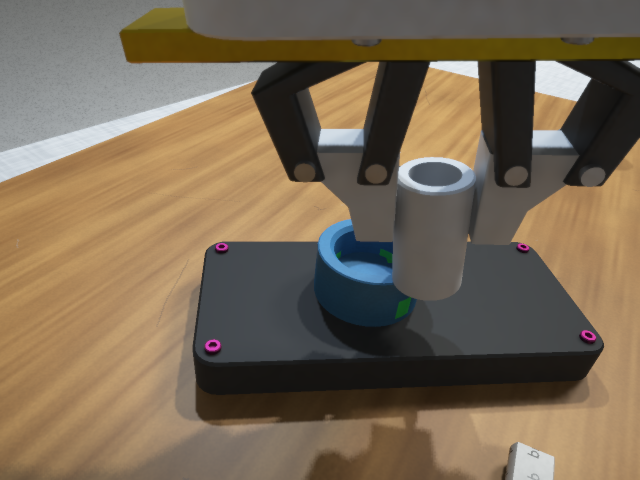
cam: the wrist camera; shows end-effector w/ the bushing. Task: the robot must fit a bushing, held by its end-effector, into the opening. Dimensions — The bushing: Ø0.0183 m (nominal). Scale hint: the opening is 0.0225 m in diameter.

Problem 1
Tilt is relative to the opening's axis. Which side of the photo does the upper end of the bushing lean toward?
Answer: The left.
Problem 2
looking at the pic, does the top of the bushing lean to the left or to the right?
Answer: left
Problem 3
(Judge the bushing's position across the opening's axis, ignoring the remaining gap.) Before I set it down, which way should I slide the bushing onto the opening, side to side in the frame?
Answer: Left
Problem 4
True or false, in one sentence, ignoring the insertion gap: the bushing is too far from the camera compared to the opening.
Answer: False, it is not too far from the camera.
